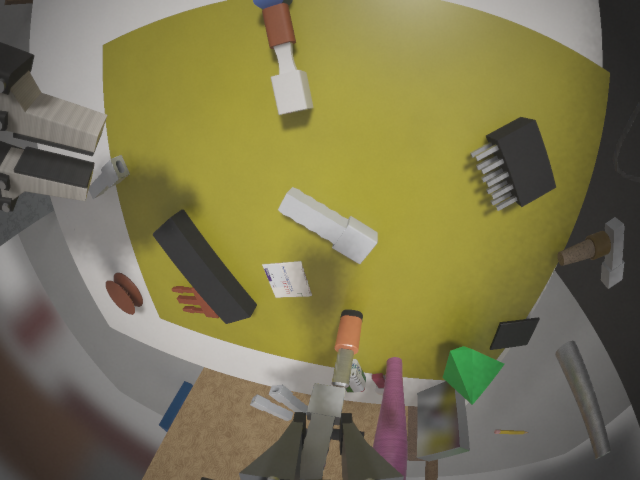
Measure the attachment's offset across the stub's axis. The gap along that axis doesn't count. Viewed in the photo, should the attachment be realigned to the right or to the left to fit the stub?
Right

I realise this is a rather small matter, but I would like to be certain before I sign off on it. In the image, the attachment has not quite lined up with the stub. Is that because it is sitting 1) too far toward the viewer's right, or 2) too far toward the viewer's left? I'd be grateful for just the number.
2

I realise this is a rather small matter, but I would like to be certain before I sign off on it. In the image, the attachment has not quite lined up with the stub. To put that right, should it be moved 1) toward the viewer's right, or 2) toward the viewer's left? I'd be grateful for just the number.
1
